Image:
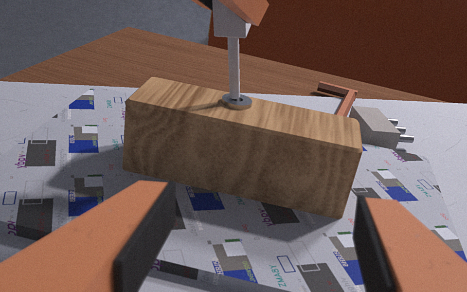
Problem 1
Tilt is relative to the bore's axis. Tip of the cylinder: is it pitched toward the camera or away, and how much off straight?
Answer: Away, 10°
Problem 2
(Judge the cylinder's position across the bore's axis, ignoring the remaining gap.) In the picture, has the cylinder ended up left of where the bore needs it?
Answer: Yes
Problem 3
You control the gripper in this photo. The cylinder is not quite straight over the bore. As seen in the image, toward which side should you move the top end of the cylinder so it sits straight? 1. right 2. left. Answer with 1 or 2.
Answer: 1
